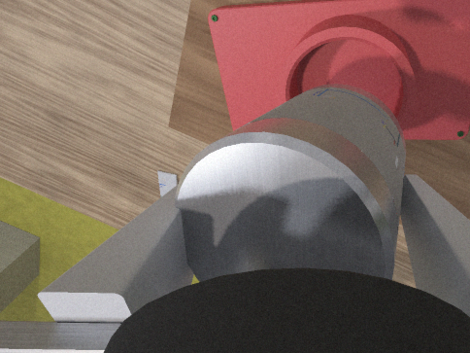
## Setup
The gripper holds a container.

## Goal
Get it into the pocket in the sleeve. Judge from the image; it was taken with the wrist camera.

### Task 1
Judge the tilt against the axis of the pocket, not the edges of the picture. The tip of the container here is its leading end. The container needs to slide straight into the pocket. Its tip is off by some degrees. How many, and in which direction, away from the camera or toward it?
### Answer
11 degrees, away from the camera.

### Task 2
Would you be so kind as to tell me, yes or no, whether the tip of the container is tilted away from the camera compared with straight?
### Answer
Yes

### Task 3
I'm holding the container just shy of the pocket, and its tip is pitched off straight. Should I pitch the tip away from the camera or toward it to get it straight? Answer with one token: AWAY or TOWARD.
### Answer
TOWARD

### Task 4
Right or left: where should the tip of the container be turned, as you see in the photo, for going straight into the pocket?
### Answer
left

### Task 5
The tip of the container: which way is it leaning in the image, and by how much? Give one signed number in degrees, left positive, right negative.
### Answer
-10°

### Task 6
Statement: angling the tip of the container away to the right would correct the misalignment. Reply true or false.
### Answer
false

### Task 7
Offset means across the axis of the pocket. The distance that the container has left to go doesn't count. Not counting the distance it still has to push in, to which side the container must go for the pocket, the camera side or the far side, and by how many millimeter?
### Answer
To the camera side, 6 mm.

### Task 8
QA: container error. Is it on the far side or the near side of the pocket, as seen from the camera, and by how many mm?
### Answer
Far side, 6 mm
